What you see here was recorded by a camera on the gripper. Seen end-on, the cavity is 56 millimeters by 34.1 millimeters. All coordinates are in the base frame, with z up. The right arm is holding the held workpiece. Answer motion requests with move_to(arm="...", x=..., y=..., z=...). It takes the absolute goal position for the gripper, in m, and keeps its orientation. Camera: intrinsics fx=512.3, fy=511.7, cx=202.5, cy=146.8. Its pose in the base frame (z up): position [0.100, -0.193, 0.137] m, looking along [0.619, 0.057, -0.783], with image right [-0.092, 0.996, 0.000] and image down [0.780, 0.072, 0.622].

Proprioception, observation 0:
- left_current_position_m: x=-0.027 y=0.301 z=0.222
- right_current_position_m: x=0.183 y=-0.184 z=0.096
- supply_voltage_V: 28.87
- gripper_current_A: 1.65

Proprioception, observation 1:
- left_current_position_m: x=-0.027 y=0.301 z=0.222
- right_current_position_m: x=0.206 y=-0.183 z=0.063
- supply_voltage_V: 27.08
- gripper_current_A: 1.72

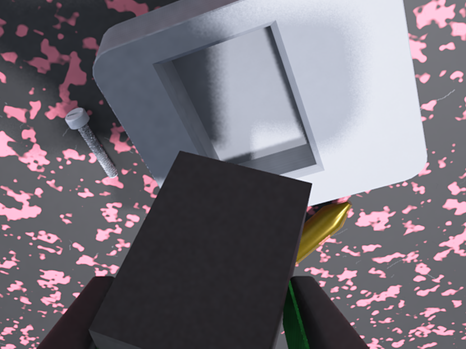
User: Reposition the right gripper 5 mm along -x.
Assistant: move_to(arm="right", x=0.201, y=-0.183, z=0.063)
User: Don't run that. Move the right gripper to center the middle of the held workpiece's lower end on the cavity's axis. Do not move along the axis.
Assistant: move_to(arm="right", x=0.199, y=-0.180, z=0.063)
